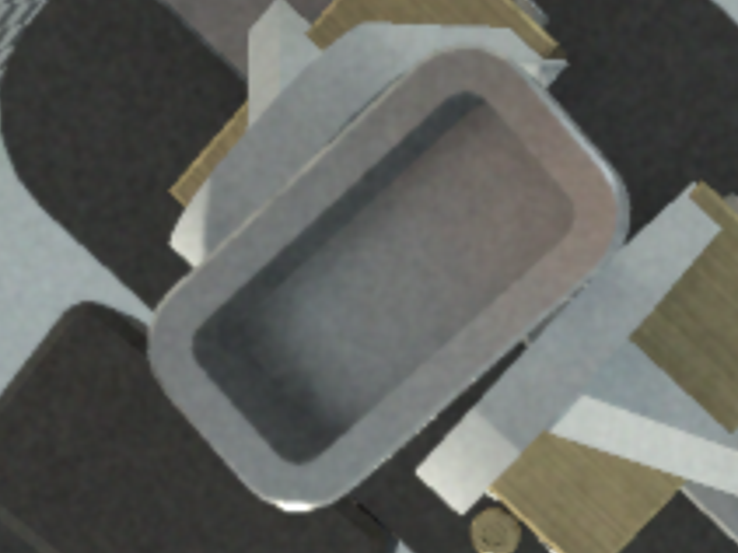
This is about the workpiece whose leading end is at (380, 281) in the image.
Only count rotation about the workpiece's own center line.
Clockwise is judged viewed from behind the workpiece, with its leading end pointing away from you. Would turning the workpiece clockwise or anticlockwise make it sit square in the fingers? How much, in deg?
Clockwise, 6 degrees

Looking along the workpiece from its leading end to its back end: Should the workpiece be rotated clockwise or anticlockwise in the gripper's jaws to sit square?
Anticlockwise

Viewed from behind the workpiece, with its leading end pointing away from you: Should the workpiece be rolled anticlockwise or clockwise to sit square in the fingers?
Clockwise

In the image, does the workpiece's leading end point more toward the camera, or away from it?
Toward
